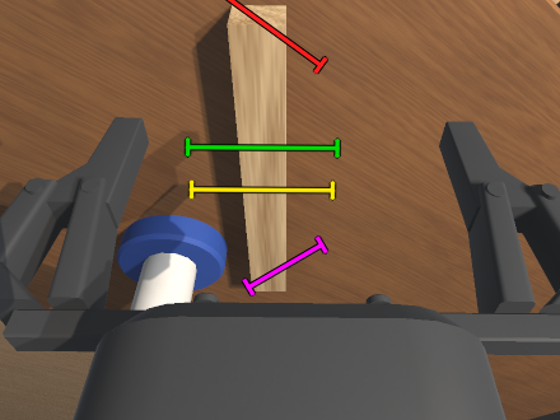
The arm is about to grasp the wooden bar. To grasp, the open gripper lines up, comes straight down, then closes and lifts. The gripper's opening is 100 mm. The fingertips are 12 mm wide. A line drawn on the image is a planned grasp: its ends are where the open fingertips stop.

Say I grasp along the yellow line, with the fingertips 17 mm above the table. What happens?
It's held firmly, and lifts cleanly.
